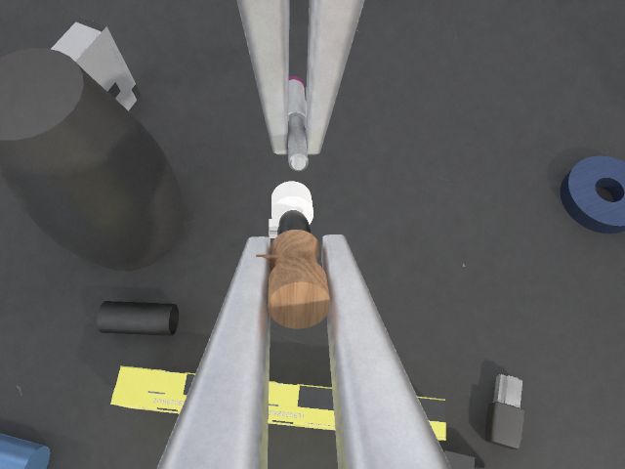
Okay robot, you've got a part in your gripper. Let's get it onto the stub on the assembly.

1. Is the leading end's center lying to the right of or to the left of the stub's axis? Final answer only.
Left
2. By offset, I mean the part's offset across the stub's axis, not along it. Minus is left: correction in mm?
4 mm
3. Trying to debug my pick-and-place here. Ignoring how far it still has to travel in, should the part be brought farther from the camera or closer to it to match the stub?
Farther
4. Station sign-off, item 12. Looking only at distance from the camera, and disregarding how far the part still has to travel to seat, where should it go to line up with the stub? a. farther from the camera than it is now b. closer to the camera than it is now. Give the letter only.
a
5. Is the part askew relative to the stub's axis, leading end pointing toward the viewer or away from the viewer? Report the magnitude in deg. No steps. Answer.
1° away
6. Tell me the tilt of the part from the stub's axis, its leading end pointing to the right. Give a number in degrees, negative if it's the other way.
-1
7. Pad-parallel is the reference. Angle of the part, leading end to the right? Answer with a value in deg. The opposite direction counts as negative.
-2
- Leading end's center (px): (291, 198)
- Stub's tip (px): (298, 163)
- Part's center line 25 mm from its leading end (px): (294, 236)
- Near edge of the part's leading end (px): (290, 180)
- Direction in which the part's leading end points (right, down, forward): [-0.07, -0.56, 0.83]
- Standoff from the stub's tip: 30 mm
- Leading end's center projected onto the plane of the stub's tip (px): (290, 162)
